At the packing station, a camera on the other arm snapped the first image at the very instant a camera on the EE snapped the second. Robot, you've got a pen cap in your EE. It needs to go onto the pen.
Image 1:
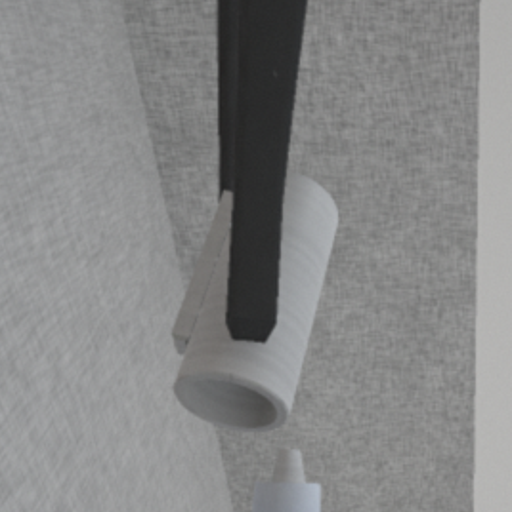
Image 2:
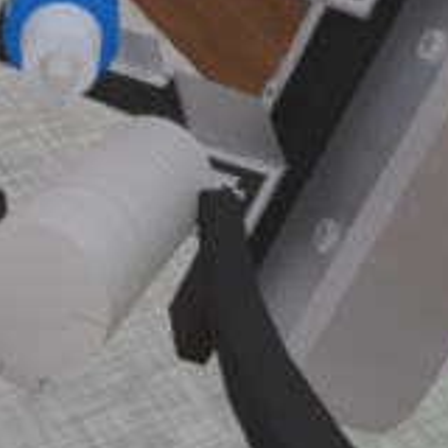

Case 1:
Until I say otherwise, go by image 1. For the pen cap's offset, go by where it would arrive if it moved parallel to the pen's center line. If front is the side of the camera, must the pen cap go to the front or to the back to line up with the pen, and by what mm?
To the back, 13.0 mm.
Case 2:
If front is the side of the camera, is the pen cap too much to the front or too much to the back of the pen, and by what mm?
Too much to the front, 13.0 mm.
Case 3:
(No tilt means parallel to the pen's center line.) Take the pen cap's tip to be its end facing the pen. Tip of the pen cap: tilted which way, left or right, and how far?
10° to the left
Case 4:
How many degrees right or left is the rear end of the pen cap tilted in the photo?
10° right.
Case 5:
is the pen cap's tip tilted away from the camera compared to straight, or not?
no
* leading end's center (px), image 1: [231, 405]
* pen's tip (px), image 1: [289, 449]
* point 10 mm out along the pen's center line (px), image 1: [292, 387]
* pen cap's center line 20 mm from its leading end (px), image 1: [265, 292]
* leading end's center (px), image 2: [153, 176]
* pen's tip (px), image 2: [58, 86]
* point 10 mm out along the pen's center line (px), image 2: [55, 127]
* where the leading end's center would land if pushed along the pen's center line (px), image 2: [151, 154]
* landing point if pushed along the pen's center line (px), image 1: [229, 442]
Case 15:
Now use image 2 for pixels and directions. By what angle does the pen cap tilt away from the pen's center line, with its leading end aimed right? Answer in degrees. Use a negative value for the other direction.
+20
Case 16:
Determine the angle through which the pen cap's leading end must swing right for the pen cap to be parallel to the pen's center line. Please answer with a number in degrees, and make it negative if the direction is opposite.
-20
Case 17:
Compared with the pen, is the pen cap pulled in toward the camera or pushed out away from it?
Pushed out
